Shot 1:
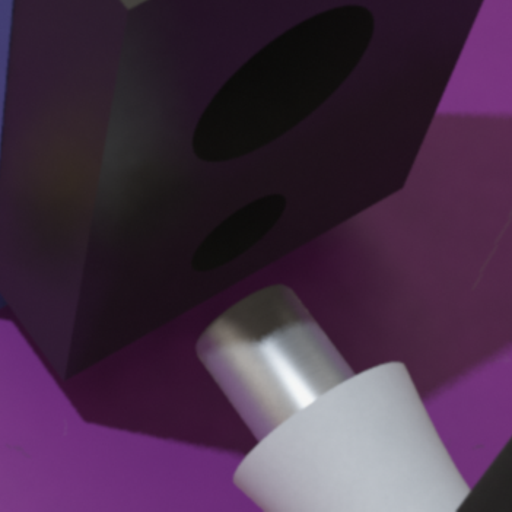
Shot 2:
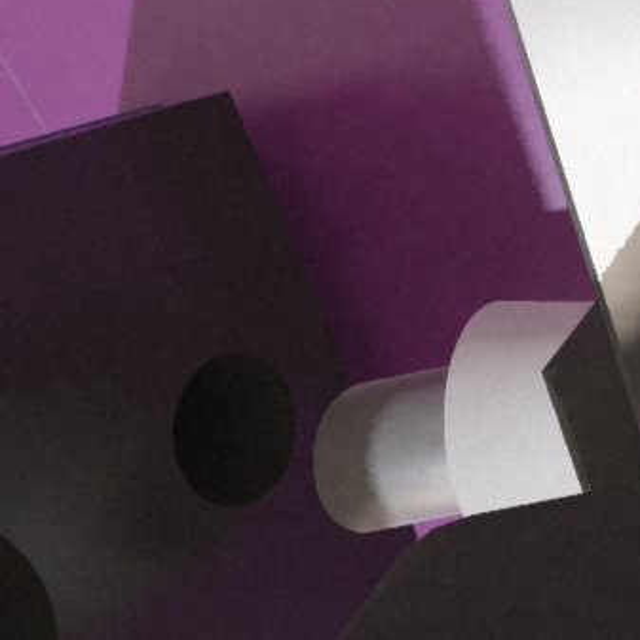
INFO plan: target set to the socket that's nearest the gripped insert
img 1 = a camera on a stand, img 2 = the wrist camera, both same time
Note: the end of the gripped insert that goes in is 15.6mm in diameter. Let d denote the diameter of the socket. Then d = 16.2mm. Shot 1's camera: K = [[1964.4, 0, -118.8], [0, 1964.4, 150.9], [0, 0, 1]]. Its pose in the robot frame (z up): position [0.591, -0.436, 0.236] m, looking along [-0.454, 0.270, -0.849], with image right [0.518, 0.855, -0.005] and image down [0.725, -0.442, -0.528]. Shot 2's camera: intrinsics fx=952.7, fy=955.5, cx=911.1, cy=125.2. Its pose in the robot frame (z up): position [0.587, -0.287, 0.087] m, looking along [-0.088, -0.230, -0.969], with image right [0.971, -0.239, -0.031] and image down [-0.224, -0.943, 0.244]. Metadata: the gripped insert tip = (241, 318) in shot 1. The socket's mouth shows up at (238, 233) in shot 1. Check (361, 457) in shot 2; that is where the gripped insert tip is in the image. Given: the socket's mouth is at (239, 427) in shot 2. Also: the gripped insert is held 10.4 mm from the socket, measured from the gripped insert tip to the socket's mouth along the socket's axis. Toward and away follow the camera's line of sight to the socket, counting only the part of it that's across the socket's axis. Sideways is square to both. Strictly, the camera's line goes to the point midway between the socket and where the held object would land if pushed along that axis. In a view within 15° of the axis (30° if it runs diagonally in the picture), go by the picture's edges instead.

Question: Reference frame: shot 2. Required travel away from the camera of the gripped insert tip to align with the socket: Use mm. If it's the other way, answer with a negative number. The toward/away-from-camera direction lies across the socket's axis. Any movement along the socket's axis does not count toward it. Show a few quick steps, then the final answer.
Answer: Shot 2: tip at (361, 457), socket at (239, 427)
Shot 1: tip at (241, 318), socket at (238, 233)
Let g be the gap along the axis, d the offset away from shot 2's camera, and s the offset downward in shot 2
s ≈ 5.8 mm
In shot 2 it looks 10.5 mm out along the axis: 0.74 g + 0.67 d - 0.02 s = 10.5
In shot 1 it looks -7.0 mm across the axis (right is positive): -0.76 d - 0.65 s = -7.0
Solving: g = 10.5 mm, d = 4.2 mm
Answer: -4.2
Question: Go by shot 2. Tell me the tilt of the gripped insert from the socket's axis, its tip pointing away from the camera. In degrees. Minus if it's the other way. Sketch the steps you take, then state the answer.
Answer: If it were straight, the gripped insert would be seen about 53° from end-on
It's seen about 55° from end-on
Its tail end leans 55 - 53 = 2° away from the camera, so its tip points toward the camera
Answer: -2
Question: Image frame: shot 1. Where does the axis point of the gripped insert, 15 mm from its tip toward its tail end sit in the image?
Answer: (306, 407)
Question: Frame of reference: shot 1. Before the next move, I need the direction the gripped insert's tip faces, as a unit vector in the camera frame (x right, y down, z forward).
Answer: [-0.50, -0.75, 0.44]
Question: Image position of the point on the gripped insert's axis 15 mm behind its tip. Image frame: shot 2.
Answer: (491, 431)
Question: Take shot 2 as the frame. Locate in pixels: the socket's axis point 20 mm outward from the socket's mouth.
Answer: (411, 389)
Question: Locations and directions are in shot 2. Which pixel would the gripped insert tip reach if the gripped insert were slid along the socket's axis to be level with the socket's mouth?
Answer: (274, 475)
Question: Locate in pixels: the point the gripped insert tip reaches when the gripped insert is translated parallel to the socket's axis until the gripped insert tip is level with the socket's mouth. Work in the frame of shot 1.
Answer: (196, 261)
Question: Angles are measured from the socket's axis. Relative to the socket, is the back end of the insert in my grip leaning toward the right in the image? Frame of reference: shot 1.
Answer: No
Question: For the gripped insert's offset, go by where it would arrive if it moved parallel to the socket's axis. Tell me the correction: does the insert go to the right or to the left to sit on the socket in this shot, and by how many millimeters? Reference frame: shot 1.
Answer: To the right, 7.0 millimeters
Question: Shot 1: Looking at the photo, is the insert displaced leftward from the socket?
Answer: Yes
